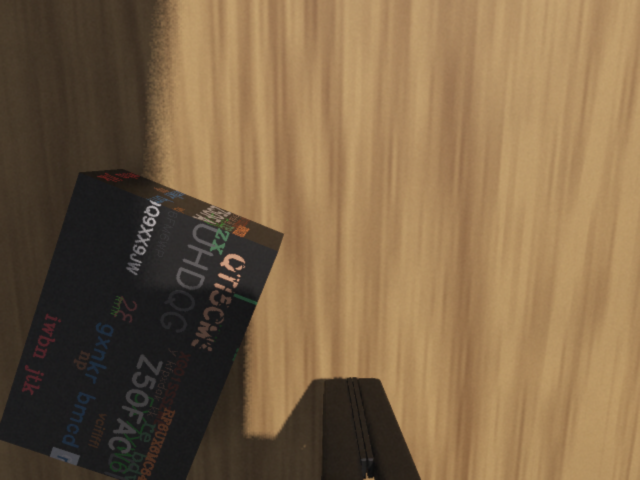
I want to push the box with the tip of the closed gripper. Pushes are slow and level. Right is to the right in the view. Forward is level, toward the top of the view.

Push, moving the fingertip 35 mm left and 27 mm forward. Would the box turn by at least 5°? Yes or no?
Yes

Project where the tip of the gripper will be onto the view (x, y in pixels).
[218, 288]

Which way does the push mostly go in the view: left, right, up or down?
left

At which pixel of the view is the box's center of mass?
[149, 329]

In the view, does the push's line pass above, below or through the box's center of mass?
Above it
